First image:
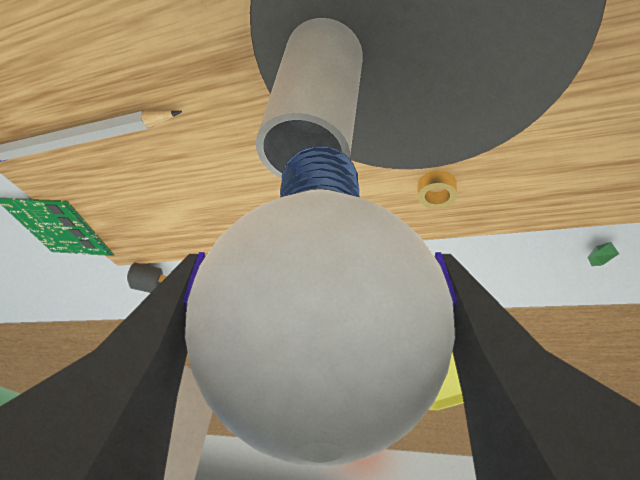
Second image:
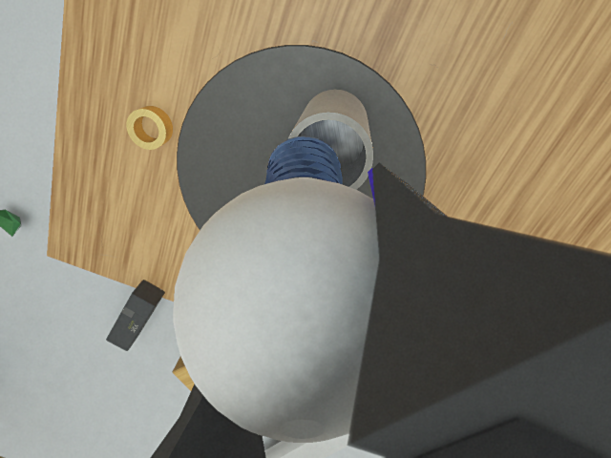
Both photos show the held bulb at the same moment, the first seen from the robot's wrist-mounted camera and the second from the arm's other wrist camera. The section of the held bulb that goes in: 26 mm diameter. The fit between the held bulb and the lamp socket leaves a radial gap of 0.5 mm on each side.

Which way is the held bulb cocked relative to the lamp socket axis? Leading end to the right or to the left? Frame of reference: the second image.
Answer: left

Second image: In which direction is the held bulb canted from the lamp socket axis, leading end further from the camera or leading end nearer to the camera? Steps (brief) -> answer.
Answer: Leading end at x=303, y=167
50 mm back along its center line: x=303, y=271
If it were straight, that would be at x=281, y=231
The difference has a component of 37.1 px further from the camera
At about 3.44 px/mm, that's 37.1 / 3.44 = 10.8 mm
Its tail end leans asin(10.8 / 50) = 12° that way, so its leading end points nearer to the camera
Answer: nearer

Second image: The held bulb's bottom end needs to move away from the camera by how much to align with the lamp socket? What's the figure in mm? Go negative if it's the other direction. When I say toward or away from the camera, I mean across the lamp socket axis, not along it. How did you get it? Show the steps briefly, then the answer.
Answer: The second image: leading end at x=303, y=167, lamp socket at x=328, y=157
The first image: leading end at x=319, y=178, lamp socket at x=302, y=152
Let g be the gap along the axis, d the offset away from the second image's camera, and s the offset to the right in the second image
s ≈ -7.6 mm
In the second image it looks 4.7 mm out along the axis: 0.29 g + 0.95 d + 0.09 s = 4.7
In the first image it looks 6.9 mm out along the axis: 0.69 g - 0.43 d - 0.58 s = 6.9
Solving: g = 6.0 mm, d = 3.8 mm
Answer: -3.8

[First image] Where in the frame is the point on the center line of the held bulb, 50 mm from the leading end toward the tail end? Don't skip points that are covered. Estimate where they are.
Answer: x=319, y=287

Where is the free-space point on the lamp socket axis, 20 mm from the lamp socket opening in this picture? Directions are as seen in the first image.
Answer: x=292, y=196

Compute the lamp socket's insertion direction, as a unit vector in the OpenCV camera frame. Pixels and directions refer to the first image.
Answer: [0.13, -0.81, 0.57]

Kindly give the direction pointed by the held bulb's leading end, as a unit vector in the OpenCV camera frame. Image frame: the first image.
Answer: [0.00, -0.66, 0.75]

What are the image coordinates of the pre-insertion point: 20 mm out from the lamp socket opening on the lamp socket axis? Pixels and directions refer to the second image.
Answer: x=325, y=175

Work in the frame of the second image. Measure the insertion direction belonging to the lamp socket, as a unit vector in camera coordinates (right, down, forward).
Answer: [0.10, -0.45, 0.89]

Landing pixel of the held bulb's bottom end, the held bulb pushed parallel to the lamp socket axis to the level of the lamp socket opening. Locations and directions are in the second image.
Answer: x=305, y=162

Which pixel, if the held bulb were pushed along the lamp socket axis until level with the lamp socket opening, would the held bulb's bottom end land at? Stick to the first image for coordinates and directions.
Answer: x=322, y=165

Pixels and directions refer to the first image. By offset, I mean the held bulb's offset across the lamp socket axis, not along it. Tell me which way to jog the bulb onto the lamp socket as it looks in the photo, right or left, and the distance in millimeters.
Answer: Left, 7.5 millimeters

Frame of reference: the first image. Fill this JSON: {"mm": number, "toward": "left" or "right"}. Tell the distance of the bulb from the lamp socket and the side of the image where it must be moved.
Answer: {"mm": 7.5, "toward": "left"}
